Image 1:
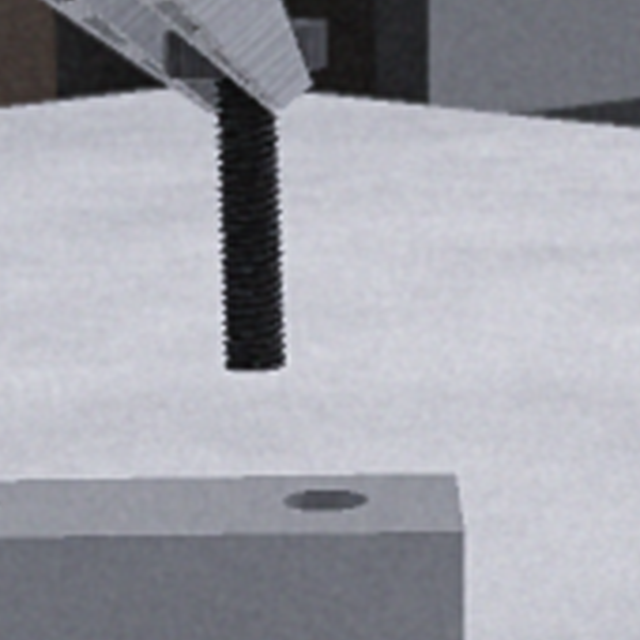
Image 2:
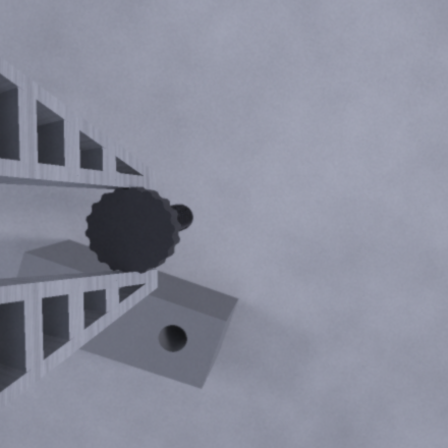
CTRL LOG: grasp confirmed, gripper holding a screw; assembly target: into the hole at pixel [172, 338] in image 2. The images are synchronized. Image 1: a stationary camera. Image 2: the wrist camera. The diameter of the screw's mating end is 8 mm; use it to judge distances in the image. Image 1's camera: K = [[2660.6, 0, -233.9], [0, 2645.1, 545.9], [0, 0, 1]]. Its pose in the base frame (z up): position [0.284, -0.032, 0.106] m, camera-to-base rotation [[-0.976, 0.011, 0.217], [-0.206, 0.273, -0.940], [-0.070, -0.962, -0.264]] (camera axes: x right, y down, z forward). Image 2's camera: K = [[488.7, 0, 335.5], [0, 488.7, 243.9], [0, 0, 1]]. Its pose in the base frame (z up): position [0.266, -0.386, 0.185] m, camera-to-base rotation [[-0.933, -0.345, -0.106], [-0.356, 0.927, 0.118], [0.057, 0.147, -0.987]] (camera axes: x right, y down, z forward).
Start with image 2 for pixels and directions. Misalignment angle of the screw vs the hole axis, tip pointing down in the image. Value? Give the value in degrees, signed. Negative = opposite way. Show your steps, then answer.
Tip at (180, 216)
30 mm back along its center line: (148, 226)
If it were straight, that would be at (148, 228)
The difference has a component of 2.3 px up in the image
At about 4.13 px/mm, that's 2.3 / 4.13 = 0.6 mm
Its back end leans asin(0.6 / 30) = 1° that way, so its tip points down in the image
Answer: +1
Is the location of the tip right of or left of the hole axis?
right
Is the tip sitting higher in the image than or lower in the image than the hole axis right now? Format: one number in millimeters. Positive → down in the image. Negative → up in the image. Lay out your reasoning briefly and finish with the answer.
Tip at (180, 216), hole at (172, 338)
Gap along the axis ≈ 6.7 mm
Pushed straight in, it lands at (186, 215)
Its miss has a component of 123.4 px up in the image
Scale that way ≈ 3.05 px/mm
Offset = 123.4 / 3.05 = 40.5 mm
Answer: -40.5
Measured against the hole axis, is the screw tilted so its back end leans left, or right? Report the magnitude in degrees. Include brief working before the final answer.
Tip at (180, 216)
30 mm back along its center line: (148, 226)
If it were straight, that would be at (148, 228)
The difference has a component of 0.6 px left
At about 4.23 px/mm, that's 0.6 / 4.23 = 0.1 mm
Its back end leans asin(0.1 / 30) = 0° that way
Answer: 0°
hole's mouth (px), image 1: (324, 500)
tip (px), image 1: (255, 367)
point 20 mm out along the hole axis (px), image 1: (322, 321)
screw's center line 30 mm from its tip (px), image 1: (247, 125)
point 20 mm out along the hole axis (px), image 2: (153, 362)
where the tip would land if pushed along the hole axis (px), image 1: (256, 419)
